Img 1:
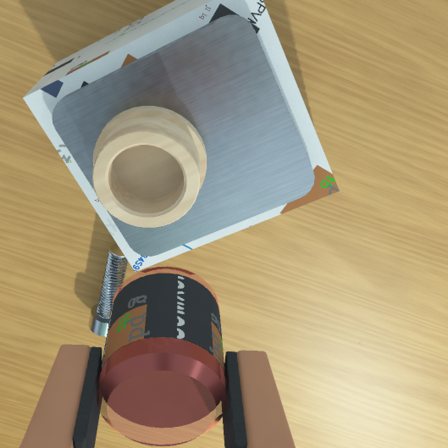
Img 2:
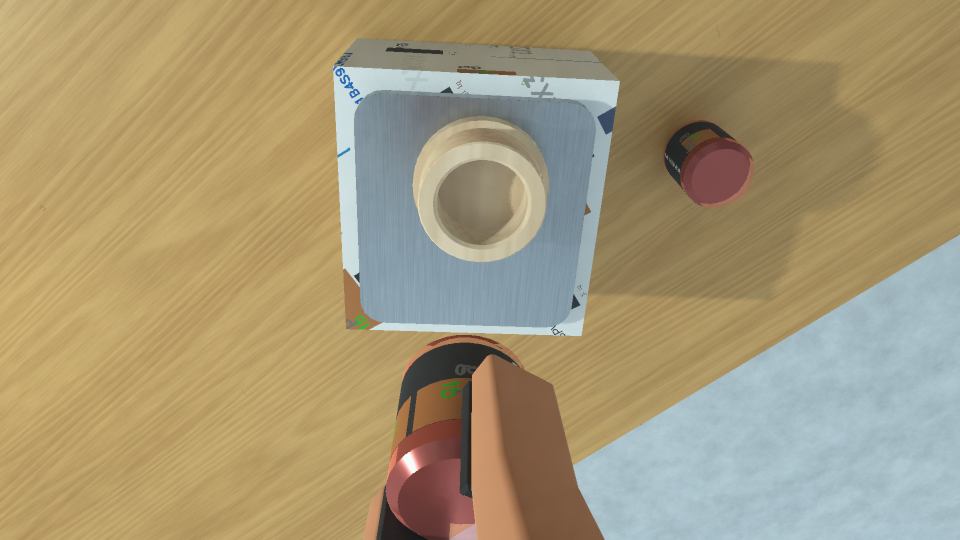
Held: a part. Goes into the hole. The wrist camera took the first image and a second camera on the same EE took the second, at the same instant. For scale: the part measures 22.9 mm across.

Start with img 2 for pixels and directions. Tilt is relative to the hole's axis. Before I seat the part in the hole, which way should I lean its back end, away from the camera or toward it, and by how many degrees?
Toward the camera, by 2 degrees.
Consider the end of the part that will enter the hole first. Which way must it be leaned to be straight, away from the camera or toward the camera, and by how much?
Away from the camera, 2°
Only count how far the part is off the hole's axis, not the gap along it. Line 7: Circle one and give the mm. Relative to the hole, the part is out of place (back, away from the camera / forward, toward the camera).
Back, away from the camera, 9.2 mm
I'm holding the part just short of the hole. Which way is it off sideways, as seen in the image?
Left.
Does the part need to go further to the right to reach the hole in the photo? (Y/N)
Y
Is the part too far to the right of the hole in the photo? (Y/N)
N
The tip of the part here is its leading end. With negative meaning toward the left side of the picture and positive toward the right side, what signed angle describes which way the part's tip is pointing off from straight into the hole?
+2°
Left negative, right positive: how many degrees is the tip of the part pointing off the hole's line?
2°
